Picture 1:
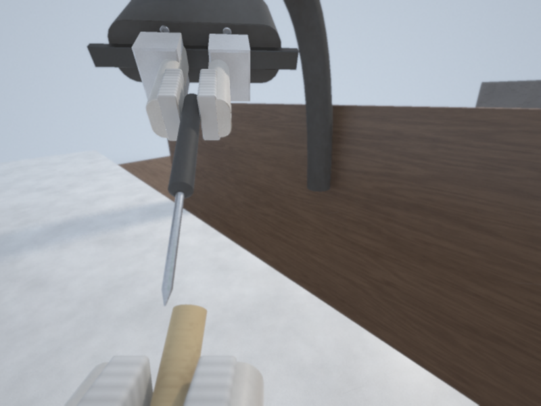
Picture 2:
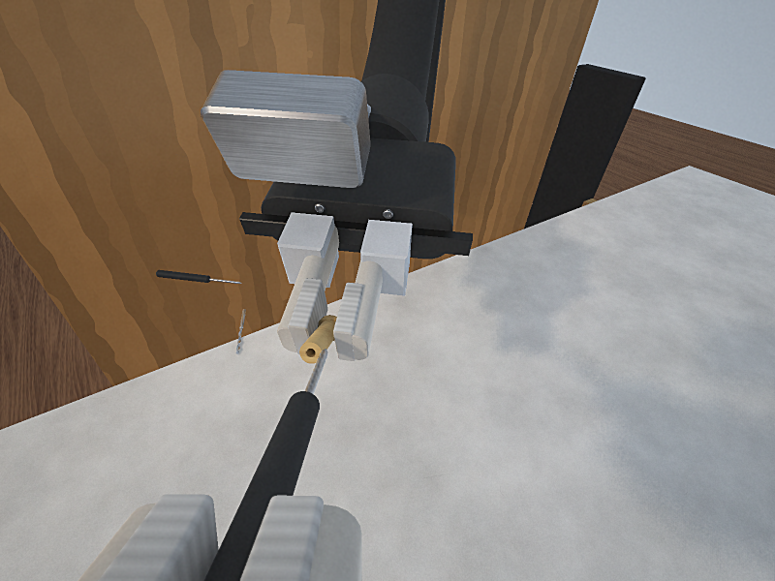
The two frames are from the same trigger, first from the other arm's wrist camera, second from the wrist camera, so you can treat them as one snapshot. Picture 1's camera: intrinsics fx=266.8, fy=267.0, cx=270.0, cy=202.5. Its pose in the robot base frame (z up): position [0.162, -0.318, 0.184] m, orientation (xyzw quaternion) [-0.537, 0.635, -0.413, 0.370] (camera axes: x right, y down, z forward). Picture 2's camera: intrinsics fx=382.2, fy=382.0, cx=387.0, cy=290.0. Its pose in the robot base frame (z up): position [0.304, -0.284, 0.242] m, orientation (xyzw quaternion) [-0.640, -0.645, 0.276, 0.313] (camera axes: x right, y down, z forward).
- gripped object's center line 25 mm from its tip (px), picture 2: (313, 382)
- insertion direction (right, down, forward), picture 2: [0.11, -0.23, 0.97]
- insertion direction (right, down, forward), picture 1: [0.00, 0.76, -0.65]
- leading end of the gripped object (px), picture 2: (325, 348)
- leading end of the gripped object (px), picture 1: (164, 306)
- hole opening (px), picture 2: (310, 353)
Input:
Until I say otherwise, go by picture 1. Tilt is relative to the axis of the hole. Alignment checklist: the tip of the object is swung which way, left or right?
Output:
right
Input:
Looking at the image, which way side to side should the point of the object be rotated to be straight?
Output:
Left
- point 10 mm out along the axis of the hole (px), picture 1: (197, 272)
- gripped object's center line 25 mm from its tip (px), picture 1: (176, 221)
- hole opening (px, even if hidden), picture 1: (190, 310)
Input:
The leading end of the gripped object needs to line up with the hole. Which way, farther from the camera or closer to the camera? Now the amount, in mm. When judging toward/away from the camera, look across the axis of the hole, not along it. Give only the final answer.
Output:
0.5 mm farther
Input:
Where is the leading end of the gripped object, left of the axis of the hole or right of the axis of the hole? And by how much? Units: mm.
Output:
6.0 mm left
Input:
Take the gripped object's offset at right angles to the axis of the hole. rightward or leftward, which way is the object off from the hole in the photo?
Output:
leftward
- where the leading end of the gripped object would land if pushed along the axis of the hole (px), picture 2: (326, 348)
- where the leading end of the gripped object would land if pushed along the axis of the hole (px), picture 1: (164, 306)
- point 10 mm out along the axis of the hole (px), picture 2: (301, 364)
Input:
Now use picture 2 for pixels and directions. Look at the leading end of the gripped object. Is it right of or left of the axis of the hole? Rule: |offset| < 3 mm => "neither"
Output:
right
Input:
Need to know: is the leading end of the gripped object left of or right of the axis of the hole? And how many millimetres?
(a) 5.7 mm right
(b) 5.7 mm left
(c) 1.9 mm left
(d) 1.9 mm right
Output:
a
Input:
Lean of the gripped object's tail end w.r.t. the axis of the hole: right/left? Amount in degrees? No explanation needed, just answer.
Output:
7 degrees right
